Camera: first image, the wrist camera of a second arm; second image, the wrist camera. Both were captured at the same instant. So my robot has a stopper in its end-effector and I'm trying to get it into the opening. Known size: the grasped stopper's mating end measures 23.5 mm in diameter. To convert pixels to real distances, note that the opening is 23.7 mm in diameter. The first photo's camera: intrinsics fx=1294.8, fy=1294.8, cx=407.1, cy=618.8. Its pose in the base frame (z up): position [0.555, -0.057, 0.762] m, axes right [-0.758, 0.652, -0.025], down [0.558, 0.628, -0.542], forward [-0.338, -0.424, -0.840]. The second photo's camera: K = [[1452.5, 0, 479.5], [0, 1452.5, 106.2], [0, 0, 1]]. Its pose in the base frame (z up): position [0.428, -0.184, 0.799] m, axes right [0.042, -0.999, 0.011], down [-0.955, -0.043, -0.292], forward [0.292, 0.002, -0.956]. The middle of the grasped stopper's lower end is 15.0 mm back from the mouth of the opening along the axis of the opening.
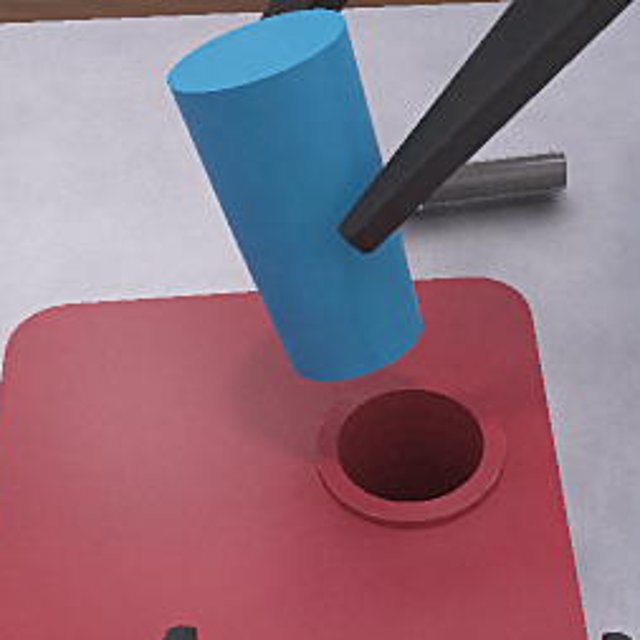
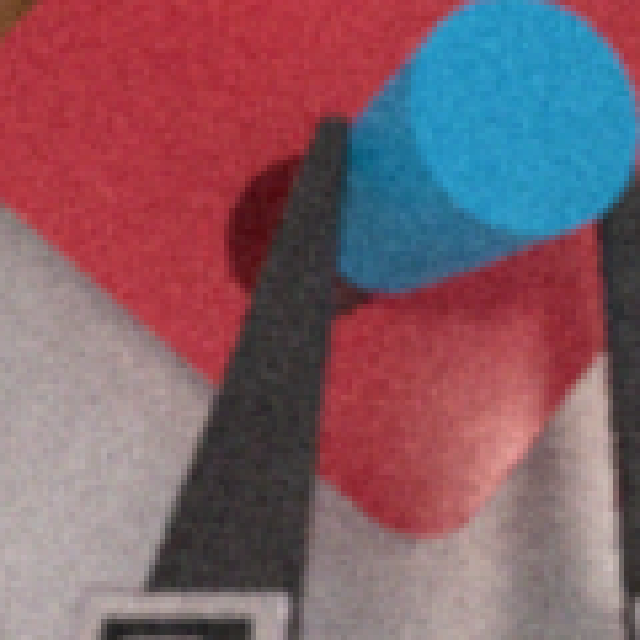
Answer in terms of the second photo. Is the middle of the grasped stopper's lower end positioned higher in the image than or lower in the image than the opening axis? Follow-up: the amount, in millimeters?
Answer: Higher, 0.4 mm

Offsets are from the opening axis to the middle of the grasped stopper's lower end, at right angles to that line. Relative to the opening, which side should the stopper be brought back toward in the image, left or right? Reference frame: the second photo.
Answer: Left

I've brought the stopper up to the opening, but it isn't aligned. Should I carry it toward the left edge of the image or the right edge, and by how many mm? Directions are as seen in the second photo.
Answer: The left edge, 11.3 mm

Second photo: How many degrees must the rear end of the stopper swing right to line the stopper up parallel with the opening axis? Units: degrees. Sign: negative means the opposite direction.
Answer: -21

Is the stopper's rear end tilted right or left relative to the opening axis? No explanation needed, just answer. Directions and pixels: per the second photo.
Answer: Right

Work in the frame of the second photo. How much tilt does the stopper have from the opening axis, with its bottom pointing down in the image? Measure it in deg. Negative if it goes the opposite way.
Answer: 0
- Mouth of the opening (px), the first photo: (410, 444)
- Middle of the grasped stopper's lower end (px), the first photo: (356, 341)
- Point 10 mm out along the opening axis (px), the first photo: (408, 401)
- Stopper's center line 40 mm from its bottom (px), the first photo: (268, 86)
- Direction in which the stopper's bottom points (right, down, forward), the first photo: [0.27, 0.72, 0.64]
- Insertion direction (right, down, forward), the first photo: [0.02, 0.54, 0.84]
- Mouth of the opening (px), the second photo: (312, 237)
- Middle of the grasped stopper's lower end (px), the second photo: (389, 209)
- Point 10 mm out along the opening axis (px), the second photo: (304, 221)
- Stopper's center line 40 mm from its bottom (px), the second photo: (508, 125)
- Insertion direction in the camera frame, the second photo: [-0.01, 0.29, 0.96]
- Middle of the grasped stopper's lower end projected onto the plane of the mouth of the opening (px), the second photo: (394, 234)
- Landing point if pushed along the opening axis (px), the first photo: (361, 407)
